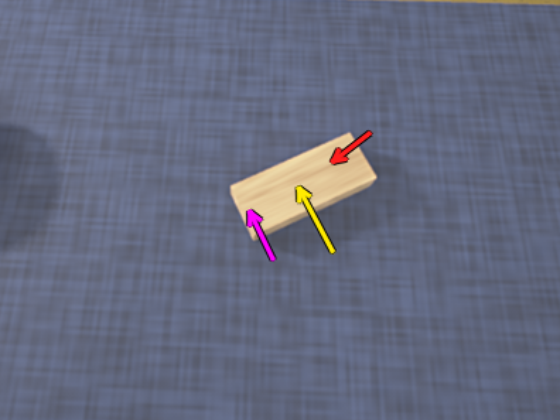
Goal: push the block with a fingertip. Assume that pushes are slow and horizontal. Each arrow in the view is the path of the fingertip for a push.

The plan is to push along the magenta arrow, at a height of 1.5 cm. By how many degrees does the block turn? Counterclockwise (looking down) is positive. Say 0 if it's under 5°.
-21
